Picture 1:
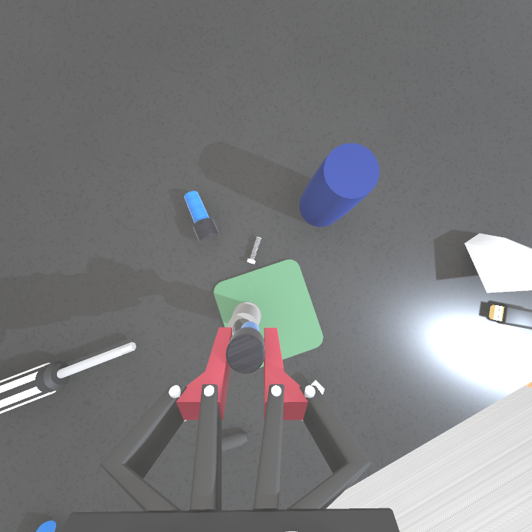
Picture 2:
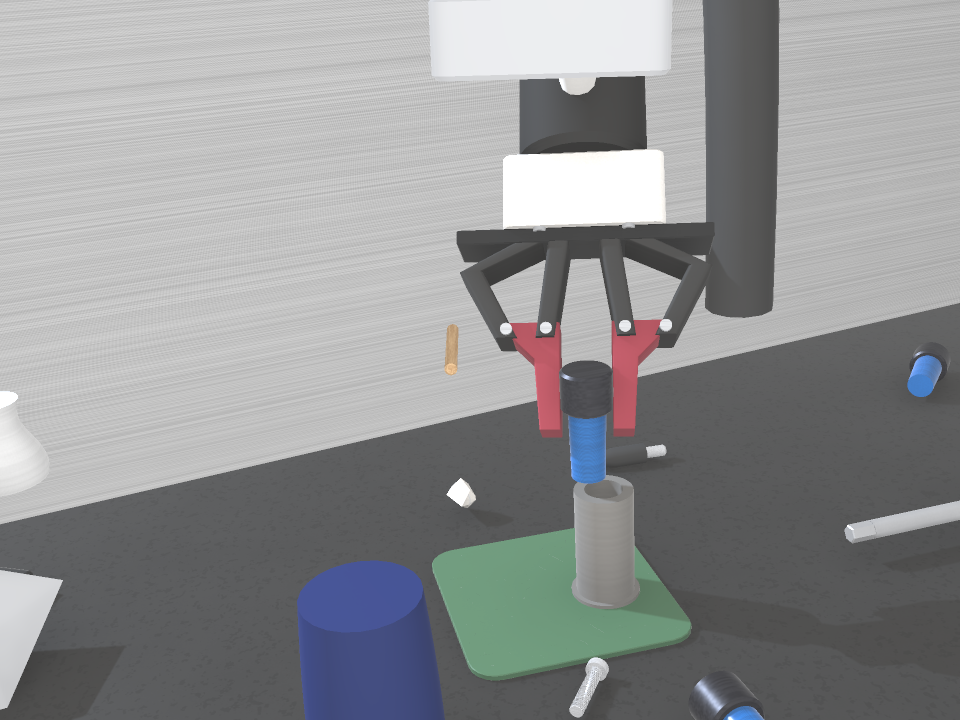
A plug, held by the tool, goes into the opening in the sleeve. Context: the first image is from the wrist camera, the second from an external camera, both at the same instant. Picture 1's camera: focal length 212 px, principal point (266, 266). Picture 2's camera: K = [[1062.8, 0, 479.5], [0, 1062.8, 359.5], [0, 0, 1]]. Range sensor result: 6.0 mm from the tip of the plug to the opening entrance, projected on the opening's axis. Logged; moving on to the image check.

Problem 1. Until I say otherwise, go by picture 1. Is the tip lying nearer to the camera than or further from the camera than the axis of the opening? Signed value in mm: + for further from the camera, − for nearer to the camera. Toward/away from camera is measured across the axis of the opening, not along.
-1.4
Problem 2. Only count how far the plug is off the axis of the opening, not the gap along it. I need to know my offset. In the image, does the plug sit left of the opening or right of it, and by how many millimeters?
Right of it, 5.3 mm
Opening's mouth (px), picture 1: (242, 328)
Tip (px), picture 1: (249, 330)
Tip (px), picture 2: (588, 475)
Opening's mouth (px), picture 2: (603, 489)
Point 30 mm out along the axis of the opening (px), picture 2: (601, 417)
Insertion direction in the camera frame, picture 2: [0.06, 0.93, 0.36]
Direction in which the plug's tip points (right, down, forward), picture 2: [0.06, 0.93, 0.36]
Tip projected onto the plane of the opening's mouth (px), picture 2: (589, 489)
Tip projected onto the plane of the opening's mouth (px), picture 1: (250, 328)
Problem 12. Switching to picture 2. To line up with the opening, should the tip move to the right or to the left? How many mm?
Right, 5.5 mm
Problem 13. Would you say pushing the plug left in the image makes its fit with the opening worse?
Yes
